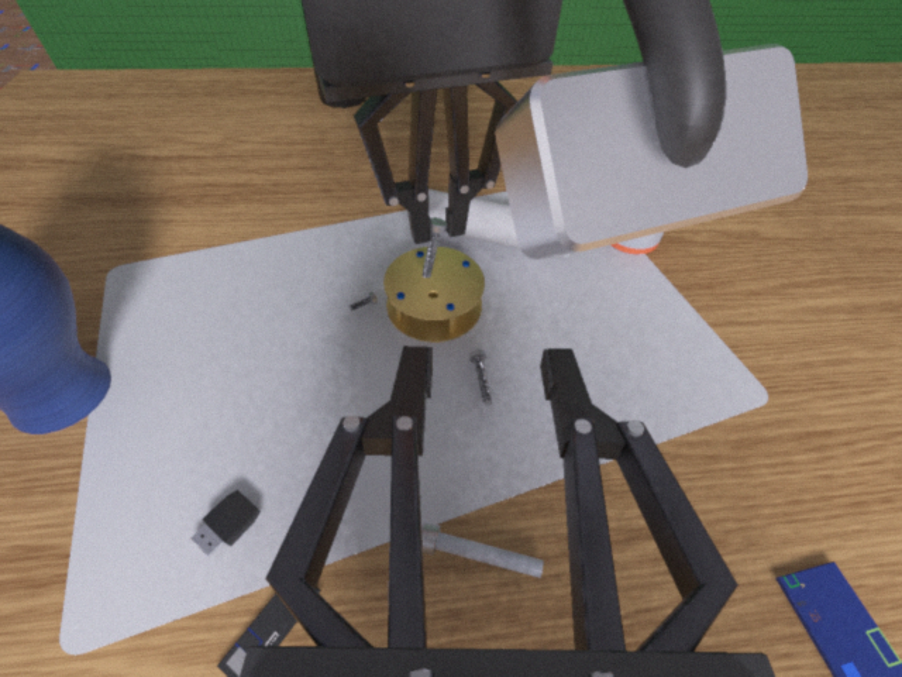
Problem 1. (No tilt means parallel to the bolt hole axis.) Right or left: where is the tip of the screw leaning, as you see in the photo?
left
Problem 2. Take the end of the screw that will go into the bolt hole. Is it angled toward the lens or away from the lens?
Toward the lens
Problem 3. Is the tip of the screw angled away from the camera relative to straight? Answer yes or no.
no
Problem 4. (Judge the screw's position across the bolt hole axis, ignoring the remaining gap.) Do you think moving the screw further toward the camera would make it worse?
Yes
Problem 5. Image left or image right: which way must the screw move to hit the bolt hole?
Image right
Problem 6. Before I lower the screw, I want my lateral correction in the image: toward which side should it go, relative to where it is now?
The right.
